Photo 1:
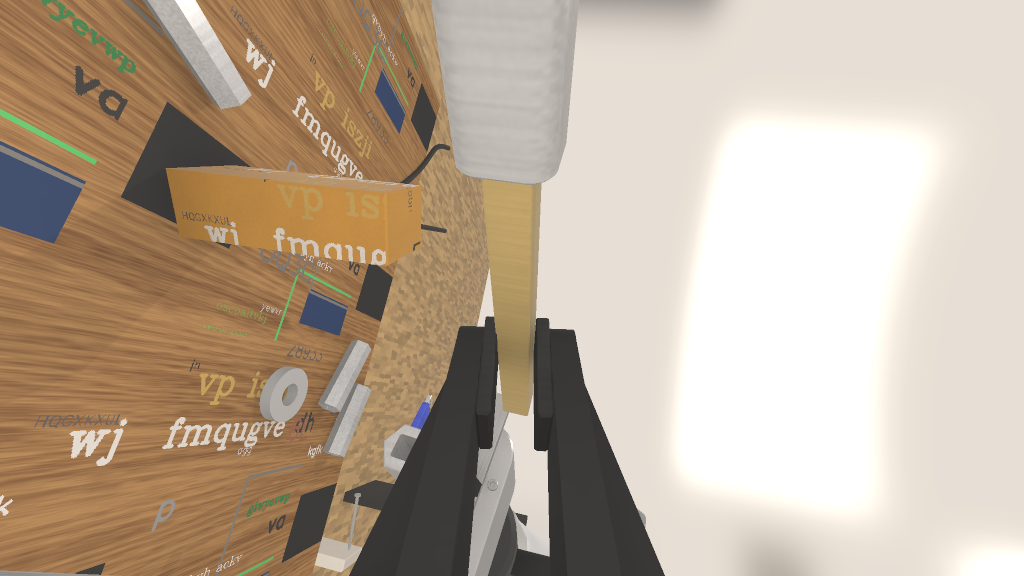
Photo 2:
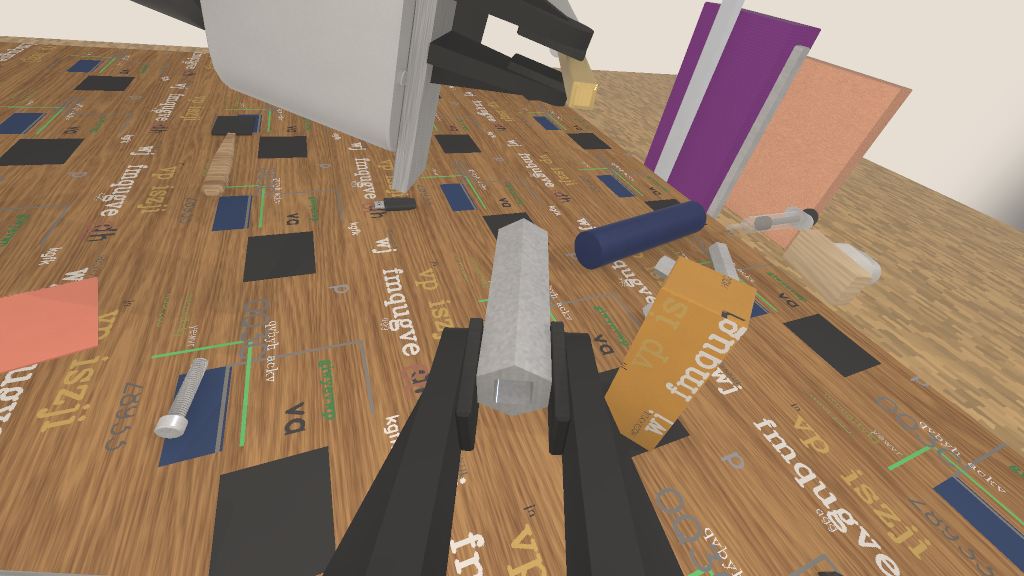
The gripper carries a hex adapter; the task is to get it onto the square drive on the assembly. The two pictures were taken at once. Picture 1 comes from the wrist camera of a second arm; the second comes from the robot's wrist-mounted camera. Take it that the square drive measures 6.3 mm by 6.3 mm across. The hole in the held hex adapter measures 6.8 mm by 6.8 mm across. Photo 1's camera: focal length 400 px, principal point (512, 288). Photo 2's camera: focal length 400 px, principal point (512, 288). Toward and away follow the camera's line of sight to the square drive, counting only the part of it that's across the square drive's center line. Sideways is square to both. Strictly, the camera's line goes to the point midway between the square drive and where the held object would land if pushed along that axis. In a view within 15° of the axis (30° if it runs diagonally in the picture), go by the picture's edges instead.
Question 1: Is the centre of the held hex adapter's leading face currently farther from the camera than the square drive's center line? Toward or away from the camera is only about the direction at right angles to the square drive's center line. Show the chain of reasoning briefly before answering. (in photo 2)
Photo 2: leading end at (522, 241), square drive at (583, 97)
Photo 1: leading end at (405, 447), square drive at (518, 403)
Let g be the gap along the axis, d the offset away from photo 2's camera, and s the offset to the right in photo 2
s ≈ -18.7 mm
In photo 2 it looks 26.8 mm out along the axis: 0.3 g + 0.92 d + 0.26 s = 26.8
In photo 1 it looks 11.6 mm out along the axis: 0.4 g - 0.44 d - 0.8 s = 11.6
Solving: g = 21.7 mm, d = 27.3 mm
Answer: yes
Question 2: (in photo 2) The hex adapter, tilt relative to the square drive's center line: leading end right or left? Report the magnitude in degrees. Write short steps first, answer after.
Leading end at (522, 241)
30 mm back along its center line: (517, 321)
If it were straight, that would be at (519, 325)
The difference has a component of 1.5 px left
At about 4.79 px/mm, that's 1.5 / 4.79 = 0.3 mm
Its tail end leans asin(0.3 / 30) = 1° that way, so its leading end points right
Answer: right, 1°
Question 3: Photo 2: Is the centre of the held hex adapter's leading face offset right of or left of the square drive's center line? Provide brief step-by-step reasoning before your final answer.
Leading end at (522, 241), square drive at (583, 97)
Gap along the axis ≈ 21.7 mm
Pushed straight on, it lands at (523, 200)
Its miss has a component of 67.4 px left
Scale that way ≈ 3.61 px/mm
Offset = 67.4 / 3.61 = 18.7 mm
Answer: left
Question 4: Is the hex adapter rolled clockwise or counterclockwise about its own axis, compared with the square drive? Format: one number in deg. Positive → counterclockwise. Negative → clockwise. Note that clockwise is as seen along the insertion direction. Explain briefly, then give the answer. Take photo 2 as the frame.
Across its leading end, its midline runs from (498, 240) to (546, 243)
Matched to the square drive, that would run from (498, 238) to (546, 244)
So it's rolled about 4° counterclockwise
Answer: +4
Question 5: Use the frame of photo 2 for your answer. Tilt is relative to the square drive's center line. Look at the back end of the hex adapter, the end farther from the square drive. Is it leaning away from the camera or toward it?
Toward it
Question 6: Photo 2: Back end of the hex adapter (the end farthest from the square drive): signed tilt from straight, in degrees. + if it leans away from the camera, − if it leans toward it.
-2°
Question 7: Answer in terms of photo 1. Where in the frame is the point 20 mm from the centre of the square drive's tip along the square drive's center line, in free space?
(518, 432)
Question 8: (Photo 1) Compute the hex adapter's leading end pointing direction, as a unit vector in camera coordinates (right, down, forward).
[-0.05, -0.66, -0.75]
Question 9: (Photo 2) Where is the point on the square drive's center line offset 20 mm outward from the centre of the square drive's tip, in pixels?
(592, 126)
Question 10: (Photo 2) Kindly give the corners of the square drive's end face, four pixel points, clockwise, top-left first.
(575, 85), (596, 87), (591, 109), (571, 107)
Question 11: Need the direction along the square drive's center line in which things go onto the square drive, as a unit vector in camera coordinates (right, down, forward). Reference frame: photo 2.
[0.04, -0.66, 0.75]
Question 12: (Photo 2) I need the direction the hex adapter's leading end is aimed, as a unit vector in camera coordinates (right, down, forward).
[0.05, -0.64, 0.77]
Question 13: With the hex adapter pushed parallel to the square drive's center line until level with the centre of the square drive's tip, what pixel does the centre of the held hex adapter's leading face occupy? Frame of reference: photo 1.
(385, 418)
